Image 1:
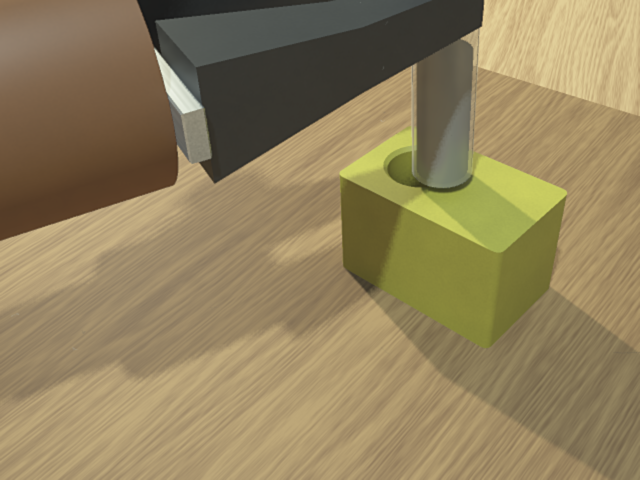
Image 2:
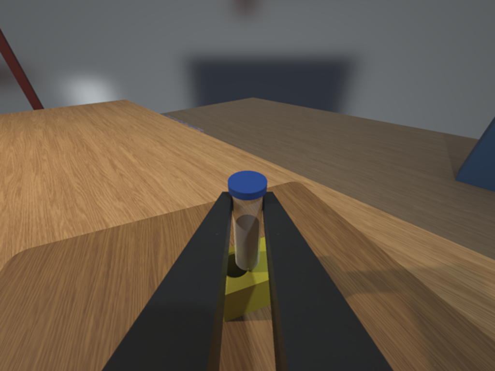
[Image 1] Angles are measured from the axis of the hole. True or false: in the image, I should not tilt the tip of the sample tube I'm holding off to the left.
False

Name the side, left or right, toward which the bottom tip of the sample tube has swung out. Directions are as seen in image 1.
right

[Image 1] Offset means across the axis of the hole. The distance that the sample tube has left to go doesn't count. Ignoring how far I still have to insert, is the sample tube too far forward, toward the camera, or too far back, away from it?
It's too far forward.

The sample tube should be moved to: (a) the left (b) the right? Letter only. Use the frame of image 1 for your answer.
a

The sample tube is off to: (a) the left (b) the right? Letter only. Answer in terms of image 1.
b
